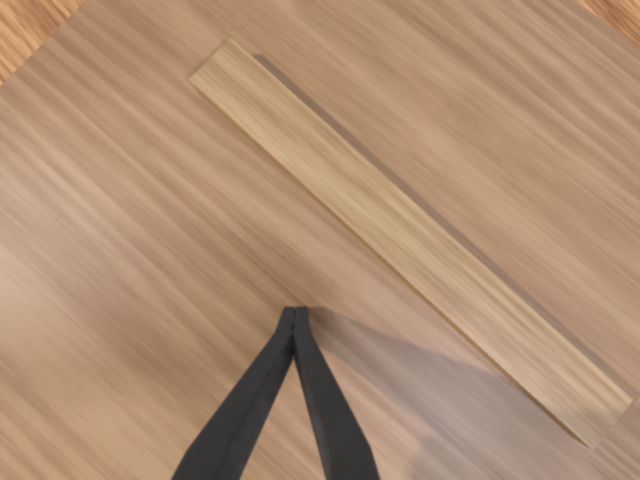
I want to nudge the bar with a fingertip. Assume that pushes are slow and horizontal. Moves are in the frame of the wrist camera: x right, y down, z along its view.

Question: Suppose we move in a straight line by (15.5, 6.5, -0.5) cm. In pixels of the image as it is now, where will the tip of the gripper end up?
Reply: (638, 465)

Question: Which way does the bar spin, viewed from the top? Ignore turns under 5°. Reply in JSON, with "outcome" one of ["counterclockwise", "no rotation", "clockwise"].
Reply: {"outcome": "no rotation"}

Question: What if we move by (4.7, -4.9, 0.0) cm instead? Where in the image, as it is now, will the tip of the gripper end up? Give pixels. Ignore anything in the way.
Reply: (395, 214)

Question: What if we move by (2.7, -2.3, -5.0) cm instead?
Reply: (369, 283)
